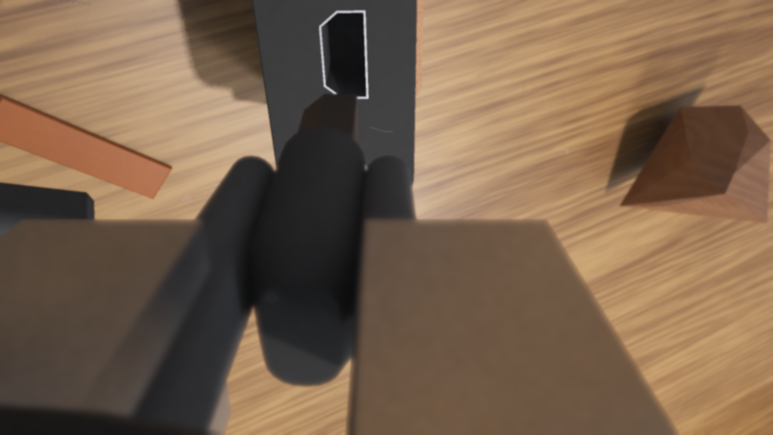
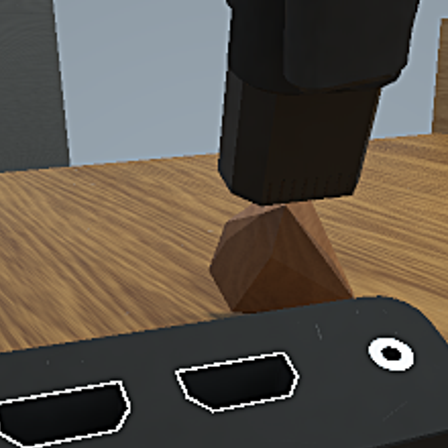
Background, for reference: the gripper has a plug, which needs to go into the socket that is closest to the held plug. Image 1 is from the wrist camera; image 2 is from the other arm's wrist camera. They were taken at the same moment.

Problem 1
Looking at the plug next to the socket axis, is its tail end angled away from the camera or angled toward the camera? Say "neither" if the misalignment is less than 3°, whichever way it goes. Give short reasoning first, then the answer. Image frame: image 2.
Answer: If it were straight, the plug would be seen about 59° from end-on
It's seen about 58° from end-on
Its tail end leans 59 - 58 = 1° toward the camera, so its tip points away from the camera
=> neither

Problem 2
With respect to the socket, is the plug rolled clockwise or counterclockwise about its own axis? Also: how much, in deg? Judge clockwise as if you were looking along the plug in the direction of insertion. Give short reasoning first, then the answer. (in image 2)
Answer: Across its tip, its midline runs from (228, 190) to (356, 176)
Matched to the socket, that would run from (228, 191) to (356, 175)
So it's rolled about 1° clockwise
=> Clockwise, 1°

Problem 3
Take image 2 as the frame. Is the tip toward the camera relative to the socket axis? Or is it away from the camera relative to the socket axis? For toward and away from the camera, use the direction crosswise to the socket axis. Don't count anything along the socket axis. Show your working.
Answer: Image 2: tip at (294, 183), socket at (241, 382)
Image 1: tip at (332, 145), socket at (344, 56)
Let g be the gap along the axis, d the offset away from image 2's camera, and s the offset to the right in image 2
s ≈ 1.8 mm
In image 2 it looks 29.9 mm out along the axis: 0.7 g + 0.71 d - 0.01 s = 29.9
In image 1 it looks 0.3 mm across the axis (right is positive): 0.95 d - 0.32 s = 0.3
Solving: g = 41.8 mm, d = 0.9 mm
=> Away
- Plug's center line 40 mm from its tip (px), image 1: (309, 285)
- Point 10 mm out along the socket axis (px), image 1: (342, 71)
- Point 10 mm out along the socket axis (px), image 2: (249, 342)
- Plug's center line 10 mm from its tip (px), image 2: (305, 119)
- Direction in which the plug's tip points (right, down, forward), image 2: [-0.12, 0.67, 0.73]
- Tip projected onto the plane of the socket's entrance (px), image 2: (252, 380)
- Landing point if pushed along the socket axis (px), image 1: (344, 65)
